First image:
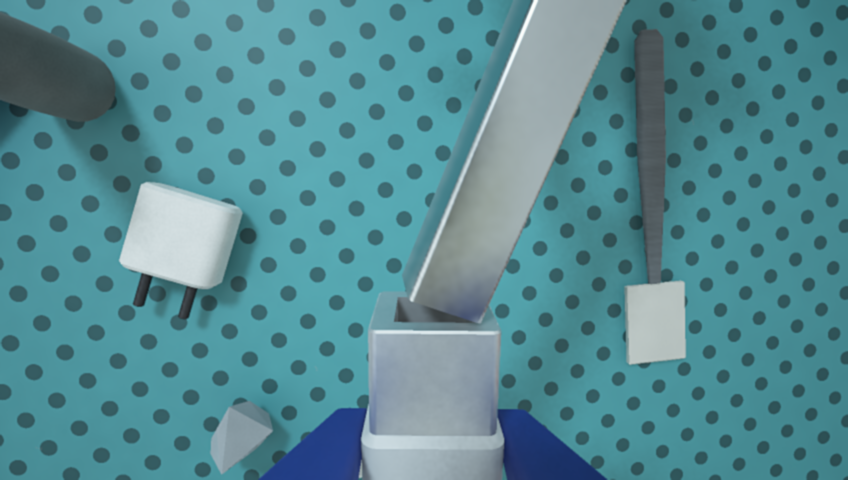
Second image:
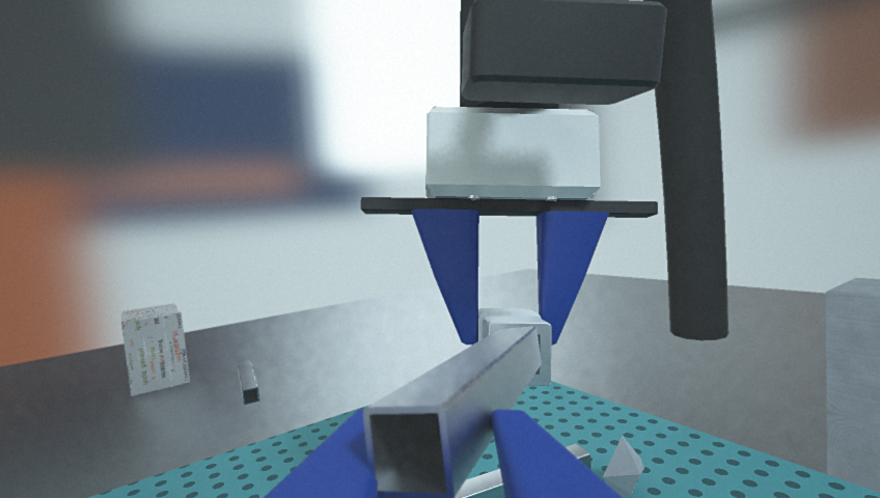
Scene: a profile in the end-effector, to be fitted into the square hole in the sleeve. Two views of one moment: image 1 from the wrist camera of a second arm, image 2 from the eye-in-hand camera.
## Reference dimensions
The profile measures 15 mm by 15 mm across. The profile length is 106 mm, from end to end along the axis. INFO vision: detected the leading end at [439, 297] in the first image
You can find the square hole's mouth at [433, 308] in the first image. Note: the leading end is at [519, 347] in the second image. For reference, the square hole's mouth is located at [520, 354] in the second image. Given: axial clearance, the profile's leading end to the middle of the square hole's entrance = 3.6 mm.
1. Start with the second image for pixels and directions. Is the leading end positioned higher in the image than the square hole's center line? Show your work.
Leading end at [519, 347], square hole at [520, 354]
Gap along the axis ≈ 3.6 mm
Pushed straight in, it lands at [517, 345]
Its miss has a component of 9.1 px up in the image
Scale that way ≈ 2.57 px/mm
Offset = 9.1 / 2.57 = 3.5 mm
Final answer: yes
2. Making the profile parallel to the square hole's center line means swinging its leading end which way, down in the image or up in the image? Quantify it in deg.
up, 1°
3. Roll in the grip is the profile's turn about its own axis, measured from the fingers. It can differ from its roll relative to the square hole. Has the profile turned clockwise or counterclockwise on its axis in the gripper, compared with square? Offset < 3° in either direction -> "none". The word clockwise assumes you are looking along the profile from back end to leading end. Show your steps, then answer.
Across its leading end, its midline runs from [516, 327] to [521, 366]
Square in the fingers, that would run from [519, 327] to [519, 366]
So it's rolled about 8° counterclockwise
Final answer: counterclockwise
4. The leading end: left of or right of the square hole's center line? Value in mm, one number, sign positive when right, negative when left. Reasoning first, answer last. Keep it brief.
Leading end at [519, 347], square hole at [520, 354]
Gap along the axis ≈ 3.6 mm
Pushed straight in, it lands at [517, 345]
Its miss has a component of 2.5 px left
Scale that way ≈ 2.54 px/mm
Offset = 2.5 / 2.54 = 1.0 mm
Final answer: -1.0
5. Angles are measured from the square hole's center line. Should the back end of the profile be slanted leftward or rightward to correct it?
It should be slanted rightward.
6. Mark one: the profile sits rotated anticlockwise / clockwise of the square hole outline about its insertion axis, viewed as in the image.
anticlockwise
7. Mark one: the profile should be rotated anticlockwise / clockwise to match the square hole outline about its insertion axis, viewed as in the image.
clockwise
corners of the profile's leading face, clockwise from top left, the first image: [401, 273], [464, 295], [482, 324], [408, 300]
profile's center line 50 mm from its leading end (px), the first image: [544, 50]
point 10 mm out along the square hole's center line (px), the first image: [434, 262]
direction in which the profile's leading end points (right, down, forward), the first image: [-0.37, 0.91, 0.18]
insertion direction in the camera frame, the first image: [-0.01, 0.98, 0.18]
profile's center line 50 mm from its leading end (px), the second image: [488, 376]
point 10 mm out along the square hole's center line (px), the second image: [525, 360]
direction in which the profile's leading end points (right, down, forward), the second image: [0.34, 0.04, 0.94]
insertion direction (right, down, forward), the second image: [-0.03, 0.02, 1.00]
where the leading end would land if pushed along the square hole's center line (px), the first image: [438, 314]
